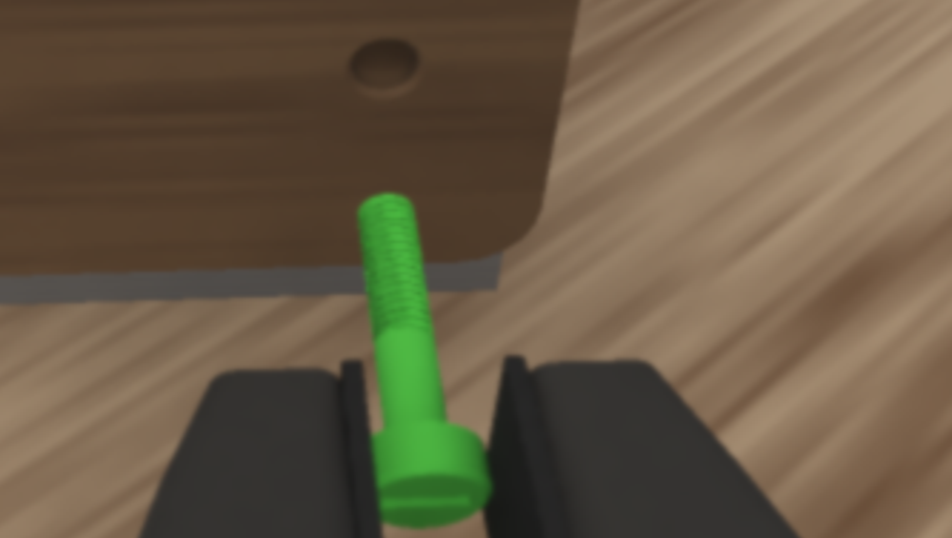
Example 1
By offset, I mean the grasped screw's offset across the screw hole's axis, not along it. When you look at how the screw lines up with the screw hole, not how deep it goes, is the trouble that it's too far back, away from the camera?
Yes

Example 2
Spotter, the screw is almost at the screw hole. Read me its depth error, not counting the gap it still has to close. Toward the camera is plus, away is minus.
-7.3 mm

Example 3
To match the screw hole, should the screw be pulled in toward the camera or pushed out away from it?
Pulled in

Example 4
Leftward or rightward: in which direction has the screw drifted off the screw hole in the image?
Leftward

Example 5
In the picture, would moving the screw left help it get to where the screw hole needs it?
No

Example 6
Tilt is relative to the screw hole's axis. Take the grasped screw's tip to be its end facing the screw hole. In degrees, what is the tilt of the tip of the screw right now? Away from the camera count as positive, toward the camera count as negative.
-5°
